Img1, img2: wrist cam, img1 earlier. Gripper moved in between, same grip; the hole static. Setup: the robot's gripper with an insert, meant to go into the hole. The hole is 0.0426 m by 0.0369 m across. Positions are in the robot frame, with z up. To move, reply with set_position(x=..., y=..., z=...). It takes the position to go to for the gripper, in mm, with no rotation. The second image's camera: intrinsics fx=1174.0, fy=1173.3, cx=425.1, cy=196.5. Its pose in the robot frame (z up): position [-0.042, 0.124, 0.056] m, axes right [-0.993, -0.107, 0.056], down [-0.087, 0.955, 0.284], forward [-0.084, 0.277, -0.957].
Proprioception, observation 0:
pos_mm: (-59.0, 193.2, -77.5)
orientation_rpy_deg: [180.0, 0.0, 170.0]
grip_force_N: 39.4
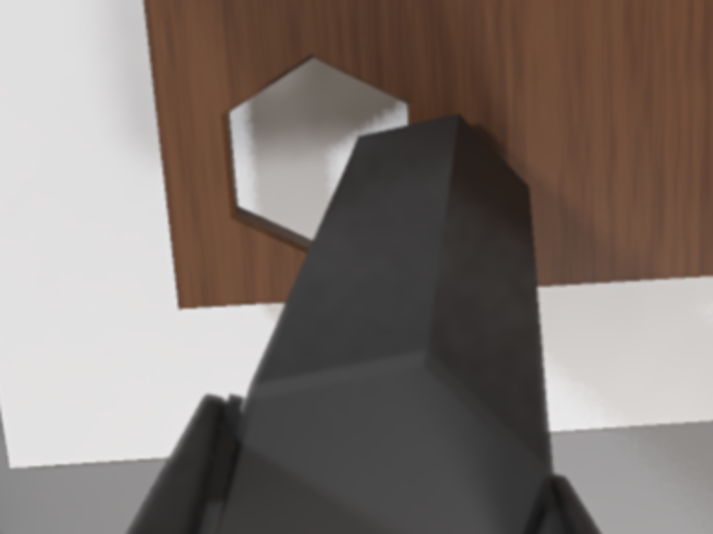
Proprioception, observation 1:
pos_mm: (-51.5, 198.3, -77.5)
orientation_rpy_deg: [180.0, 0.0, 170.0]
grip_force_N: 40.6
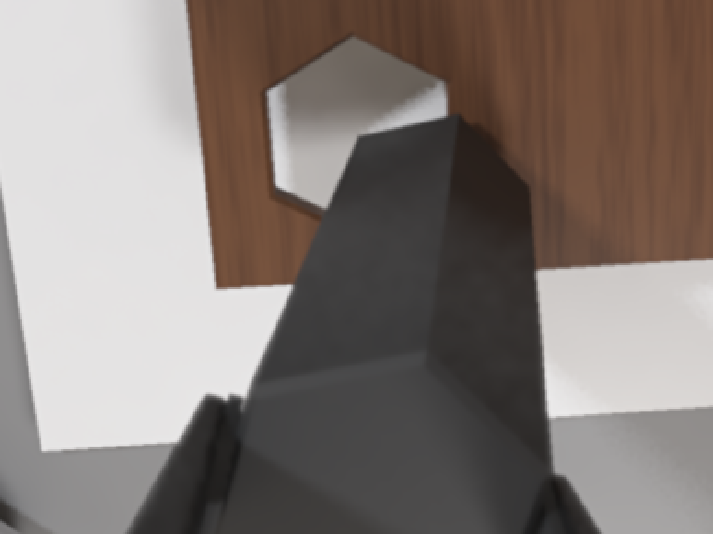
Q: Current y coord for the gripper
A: 198.3

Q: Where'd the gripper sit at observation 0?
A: (-59.0, 193.2, -77.5)
